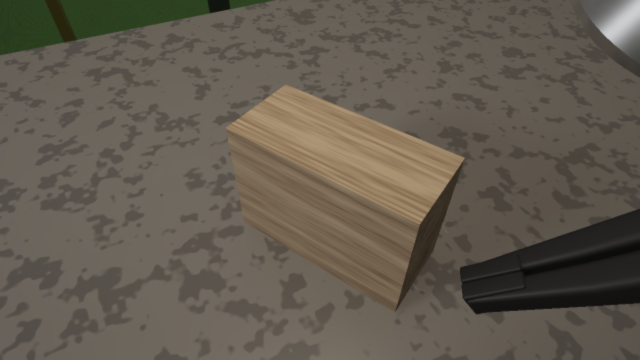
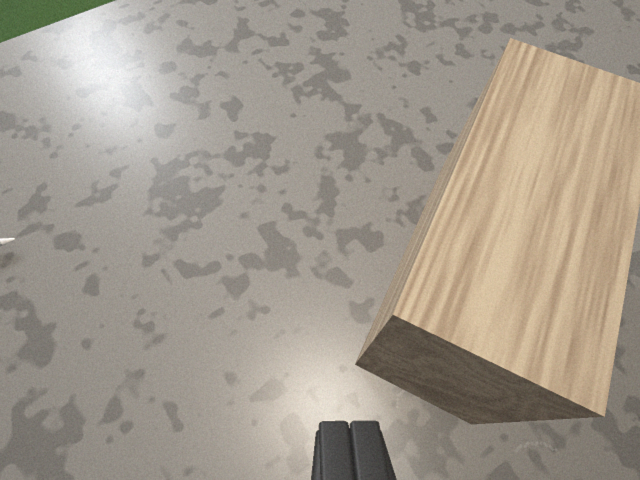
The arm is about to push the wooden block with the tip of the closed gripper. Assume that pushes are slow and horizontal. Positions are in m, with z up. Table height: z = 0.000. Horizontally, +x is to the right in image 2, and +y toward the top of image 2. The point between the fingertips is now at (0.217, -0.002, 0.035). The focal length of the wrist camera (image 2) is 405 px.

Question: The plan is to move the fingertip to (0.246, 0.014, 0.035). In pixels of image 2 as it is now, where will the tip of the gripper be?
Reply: (468, 362)

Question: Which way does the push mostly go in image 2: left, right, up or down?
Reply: right

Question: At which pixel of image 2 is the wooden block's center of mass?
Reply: (489, 242)

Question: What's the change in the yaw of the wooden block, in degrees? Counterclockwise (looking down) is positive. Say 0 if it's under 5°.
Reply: 8

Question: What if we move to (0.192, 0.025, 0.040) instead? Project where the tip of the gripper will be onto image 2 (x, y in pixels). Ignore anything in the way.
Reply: (239, 307)
